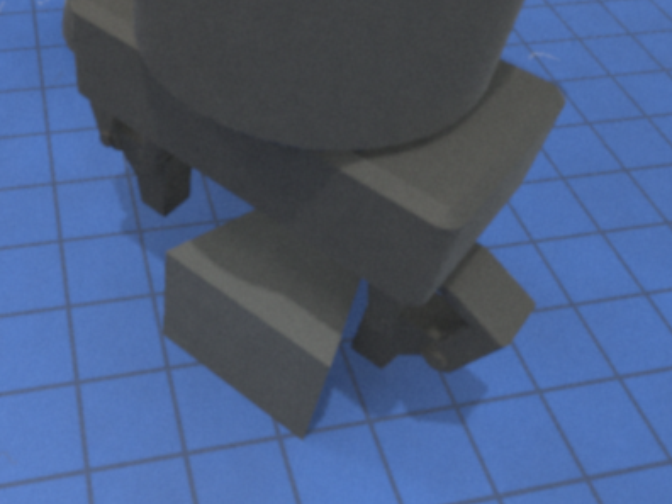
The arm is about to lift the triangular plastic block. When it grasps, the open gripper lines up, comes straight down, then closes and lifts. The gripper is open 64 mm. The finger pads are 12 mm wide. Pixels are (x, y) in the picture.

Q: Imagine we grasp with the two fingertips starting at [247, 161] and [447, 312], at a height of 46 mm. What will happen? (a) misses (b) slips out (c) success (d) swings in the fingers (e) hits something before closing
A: a
